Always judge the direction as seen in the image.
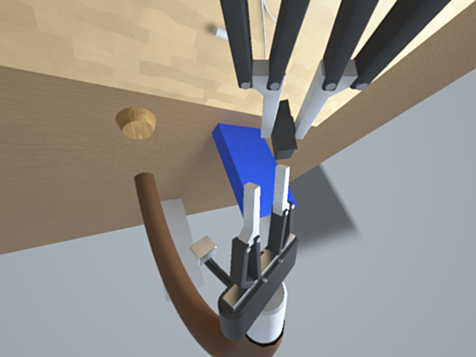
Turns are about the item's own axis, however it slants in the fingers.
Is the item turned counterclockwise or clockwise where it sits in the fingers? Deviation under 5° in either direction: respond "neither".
Counterclockwise
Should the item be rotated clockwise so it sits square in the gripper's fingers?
Yes
